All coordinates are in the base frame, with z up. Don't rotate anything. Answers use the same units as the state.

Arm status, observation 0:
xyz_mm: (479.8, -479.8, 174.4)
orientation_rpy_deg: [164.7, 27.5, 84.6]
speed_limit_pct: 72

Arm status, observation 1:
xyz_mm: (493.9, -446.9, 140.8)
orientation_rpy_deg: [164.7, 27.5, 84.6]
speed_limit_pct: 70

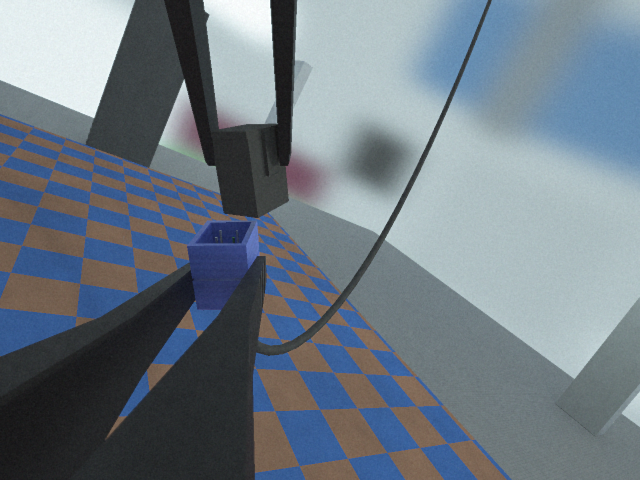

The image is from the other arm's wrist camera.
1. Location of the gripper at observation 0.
(479.8, -479.8, 174.4)
